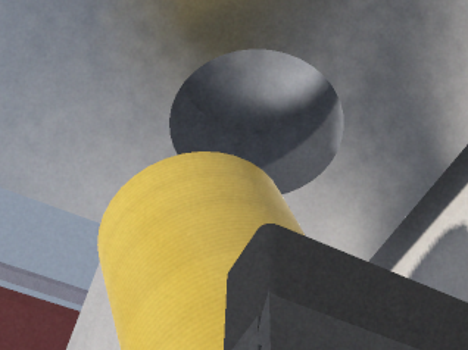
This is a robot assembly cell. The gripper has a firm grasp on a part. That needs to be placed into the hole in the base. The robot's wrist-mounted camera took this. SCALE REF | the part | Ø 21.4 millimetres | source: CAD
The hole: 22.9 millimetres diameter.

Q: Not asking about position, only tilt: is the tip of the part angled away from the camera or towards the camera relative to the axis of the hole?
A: away
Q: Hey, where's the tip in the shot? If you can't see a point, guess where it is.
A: (191, 228)
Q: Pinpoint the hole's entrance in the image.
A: (256, 129)
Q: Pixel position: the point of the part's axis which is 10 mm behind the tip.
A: (212, 281)
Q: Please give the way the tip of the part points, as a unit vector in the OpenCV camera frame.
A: [-0.29, -0.63, 0.72]
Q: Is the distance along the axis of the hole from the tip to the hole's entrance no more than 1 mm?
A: no
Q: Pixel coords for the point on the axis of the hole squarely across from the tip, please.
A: (259, 233)
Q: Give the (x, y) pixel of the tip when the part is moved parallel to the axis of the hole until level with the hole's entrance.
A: (198, 124)
